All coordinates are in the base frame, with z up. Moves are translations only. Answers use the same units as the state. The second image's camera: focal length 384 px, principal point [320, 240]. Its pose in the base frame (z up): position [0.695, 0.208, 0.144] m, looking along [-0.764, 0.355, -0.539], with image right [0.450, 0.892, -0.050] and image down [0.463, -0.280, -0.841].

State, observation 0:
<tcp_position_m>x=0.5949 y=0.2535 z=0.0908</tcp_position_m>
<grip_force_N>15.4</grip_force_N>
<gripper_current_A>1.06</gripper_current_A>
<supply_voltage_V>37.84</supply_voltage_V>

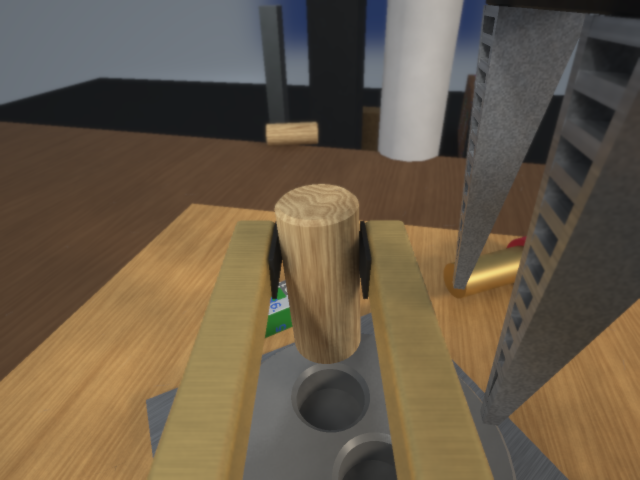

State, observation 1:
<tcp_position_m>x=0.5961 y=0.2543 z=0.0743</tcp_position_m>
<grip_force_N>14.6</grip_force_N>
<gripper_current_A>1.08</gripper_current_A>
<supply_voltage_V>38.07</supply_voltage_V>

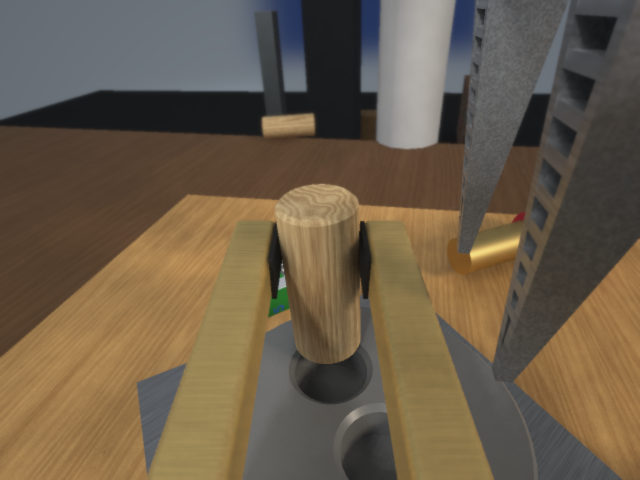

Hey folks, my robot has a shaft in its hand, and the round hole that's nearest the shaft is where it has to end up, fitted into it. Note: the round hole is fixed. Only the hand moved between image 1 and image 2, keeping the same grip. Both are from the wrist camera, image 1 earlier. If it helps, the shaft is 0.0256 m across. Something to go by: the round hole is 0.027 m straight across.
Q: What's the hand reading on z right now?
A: 0.0743
